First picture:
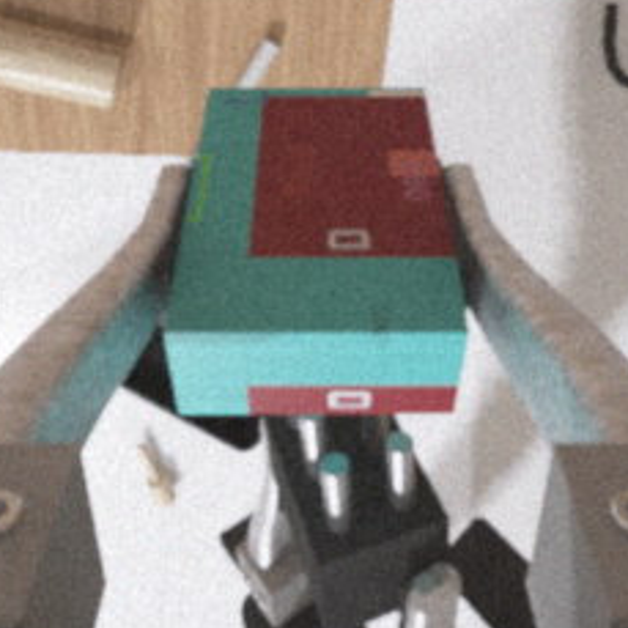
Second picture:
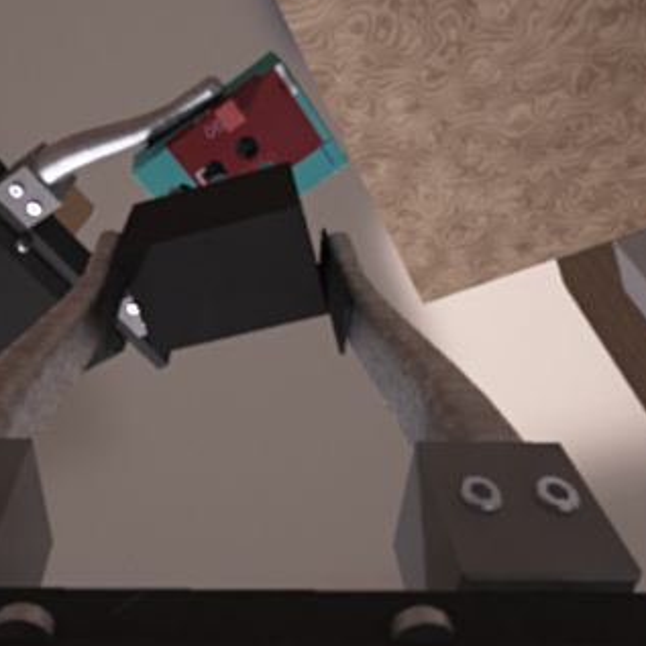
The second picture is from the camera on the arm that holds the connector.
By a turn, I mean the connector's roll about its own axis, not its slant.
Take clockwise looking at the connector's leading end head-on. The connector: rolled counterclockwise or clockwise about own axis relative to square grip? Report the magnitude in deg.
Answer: 17.2° clockwise

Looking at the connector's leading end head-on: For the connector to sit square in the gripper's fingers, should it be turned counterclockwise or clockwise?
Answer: counterclockwise
